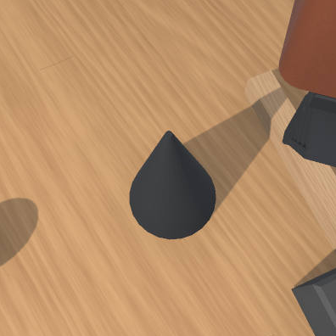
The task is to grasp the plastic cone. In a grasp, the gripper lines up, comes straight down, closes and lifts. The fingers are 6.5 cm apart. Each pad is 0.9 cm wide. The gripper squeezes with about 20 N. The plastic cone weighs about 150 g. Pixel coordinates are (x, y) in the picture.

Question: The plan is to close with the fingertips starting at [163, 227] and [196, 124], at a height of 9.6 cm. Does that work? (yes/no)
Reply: no
